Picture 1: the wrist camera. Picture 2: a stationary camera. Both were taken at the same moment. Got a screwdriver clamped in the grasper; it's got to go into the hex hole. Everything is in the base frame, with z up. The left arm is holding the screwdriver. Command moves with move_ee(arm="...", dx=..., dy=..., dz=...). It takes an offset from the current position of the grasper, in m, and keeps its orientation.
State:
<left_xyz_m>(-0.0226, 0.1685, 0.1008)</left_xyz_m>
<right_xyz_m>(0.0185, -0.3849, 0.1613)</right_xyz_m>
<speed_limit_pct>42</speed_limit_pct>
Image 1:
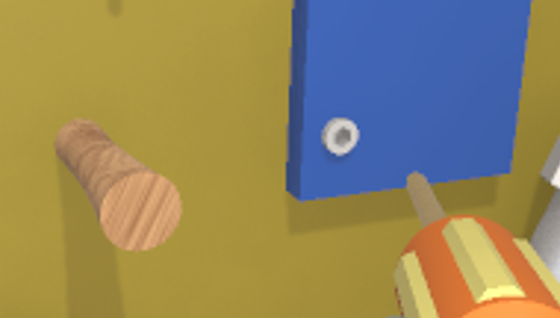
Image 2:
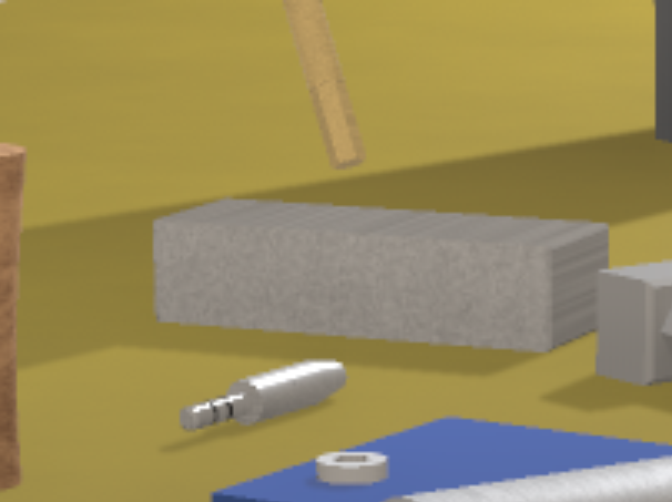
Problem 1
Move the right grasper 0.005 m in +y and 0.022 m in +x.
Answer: move_ee(arm="right", dx=0.0220, dy=0.0050, dz=0.0000)
